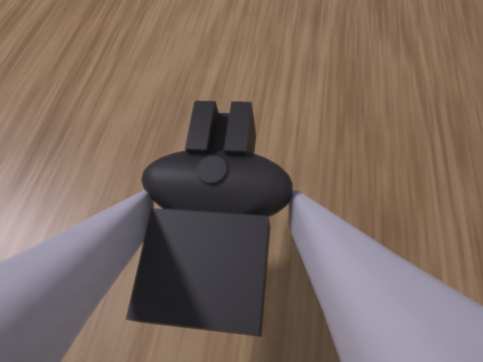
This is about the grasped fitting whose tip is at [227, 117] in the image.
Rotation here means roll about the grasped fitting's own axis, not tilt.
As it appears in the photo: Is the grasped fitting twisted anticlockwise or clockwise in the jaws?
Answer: Anticlockwise
